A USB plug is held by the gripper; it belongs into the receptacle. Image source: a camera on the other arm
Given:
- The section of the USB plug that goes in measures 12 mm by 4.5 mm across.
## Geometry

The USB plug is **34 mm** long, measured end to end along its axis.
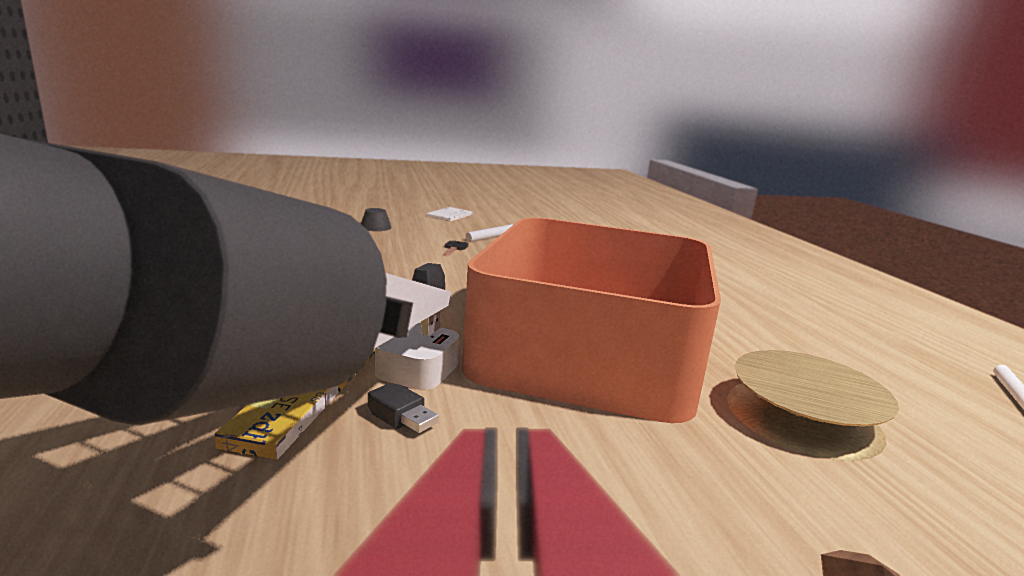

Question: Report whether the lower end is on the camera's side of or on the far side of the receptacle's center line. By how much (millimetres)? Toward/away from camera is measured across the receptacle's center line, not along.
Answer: 9.3 mm to the camera's side

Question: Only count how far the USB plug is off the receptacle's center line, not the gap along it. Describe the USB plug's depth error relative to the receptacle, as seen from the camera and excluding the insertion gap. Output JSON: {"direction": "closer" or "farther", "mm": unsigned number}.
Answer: {"direction": "closer", "mm": 9.3}

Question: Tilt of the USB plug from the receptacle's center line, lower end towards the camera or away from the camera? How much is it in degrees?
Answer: 3° towards

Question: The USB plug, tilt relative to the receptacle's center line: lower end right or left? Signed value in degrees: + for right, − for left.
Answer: 4

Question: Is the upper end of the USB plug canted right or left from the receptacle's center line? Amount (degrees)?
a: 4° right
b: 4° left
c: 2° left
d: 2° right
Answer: b

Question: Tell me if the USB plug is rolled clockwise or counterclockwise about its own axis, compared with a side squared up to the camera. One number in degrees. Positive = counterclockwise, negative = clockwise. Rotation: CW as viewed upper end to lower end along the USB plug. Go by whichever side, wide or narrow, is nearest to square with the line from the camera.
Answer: -31

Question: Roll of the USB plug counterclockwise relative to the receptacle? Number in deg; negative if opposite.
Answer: -3
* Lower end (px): [431, 331]
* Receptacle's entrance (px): [441, 339]
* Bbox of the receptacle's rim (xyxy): [431, 333, 450, 344]
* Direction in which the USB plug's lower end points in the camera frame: [0.01, 0.95, 0.31]
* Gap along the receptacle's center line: 8.6 mm
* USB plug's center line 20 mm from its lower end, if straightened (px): [432, 295]
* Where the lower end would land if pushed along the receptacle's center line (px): [430, 346]
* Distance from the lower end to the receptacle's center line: 10.7 mm
